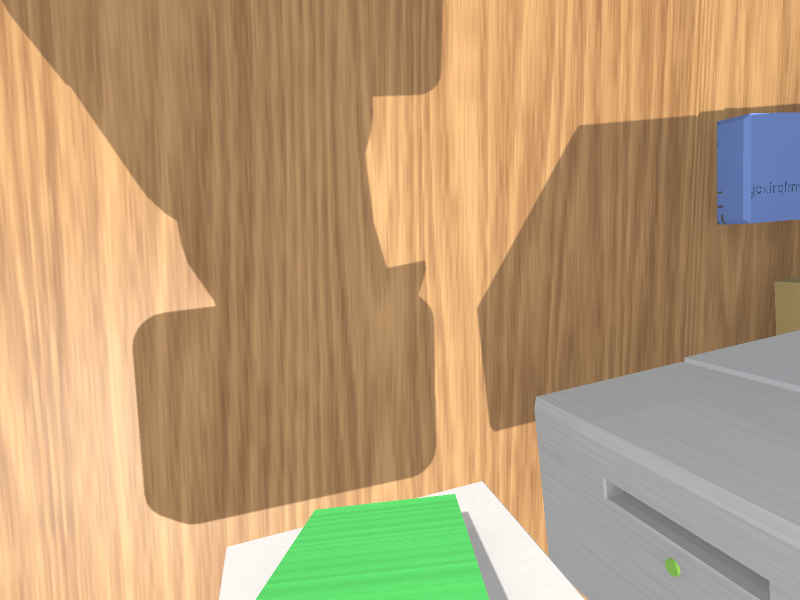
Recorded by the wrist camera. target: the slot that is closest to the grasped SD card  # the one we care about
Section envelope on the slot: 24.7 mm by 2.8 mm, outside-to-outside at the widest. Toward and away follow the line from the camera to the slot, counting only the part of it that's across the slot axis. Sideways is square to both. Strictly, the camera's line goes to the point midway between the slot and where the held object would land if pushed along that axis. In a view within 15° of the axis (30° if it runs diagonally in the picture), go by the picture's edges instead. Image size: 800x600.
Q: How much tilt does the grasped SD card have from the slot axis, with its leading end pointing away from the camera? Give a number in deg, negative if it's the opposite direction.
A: -4
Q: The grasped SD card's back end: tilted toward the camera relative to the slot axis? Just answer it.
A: no
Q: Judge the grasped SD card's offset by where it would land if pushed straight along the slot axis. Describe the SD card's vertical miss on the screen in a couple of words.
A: Too far up
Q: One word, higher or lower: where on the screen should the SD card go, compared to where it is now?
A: lower
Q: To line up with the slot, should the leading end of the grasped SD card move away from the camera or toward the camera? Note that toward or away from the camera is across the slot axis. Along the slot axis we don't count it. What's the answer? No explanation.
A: away
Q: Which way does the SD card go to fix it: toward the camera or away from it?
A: Away from the camera, 3.7 mm.
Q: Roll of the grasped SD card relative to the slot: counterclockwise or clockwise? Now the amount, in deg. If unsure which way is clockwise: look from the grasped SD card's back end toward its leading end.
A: 0°
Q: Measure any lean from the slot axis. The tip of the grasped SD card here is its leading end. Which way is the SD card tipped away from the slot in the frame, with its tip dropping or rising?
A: dropping
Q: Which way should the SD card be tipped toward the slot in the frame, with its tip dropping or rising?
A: rising
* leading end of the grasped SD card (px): (525, 537)
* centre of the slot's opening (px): (671, 532)
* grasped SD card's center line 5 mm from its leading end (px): (482, 549)
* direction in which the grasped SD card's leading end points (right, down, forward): [0.96, -0.18, 0.20]
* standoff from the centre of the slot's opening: 19.3 mm
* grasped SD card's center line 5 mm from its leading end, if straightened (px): (483, 550)
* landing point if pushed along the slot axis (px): (672, 490)
